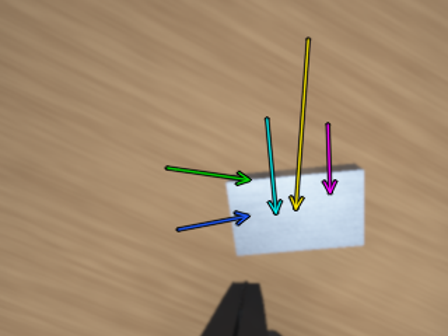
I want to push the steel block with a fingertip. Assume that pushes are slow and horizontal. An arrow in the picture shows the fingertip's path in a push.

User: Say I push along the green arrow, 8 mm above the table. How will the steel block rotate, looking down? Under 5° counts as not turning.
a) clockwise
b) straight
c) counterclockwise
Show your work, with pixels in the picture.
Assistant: The push goes from [167, 168] to [249, 179].
In the picture, it goes mostly right.
The center of mass is at [296, 209].
The push's line passes above the center of mass.
Pushing right, above the center of mass, turns it clockwise.
Answer: a
